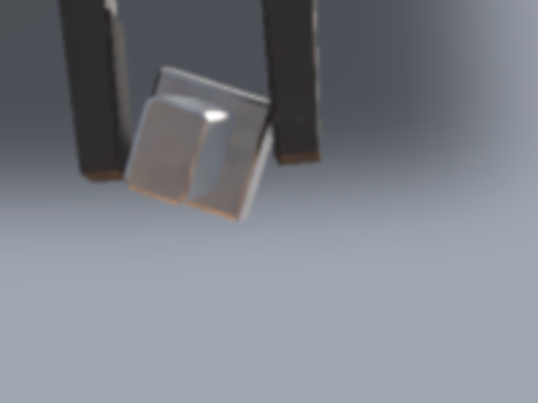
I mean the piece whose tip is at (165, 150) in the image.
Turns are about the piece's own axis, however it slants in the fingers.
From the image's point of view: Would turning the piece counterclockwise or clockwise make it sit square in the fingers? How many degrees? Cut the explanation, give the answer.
counterclockwise, 23°
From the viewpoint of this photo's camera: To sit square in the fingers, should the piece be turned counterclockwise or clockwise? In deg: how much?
counterclockwise, 23°
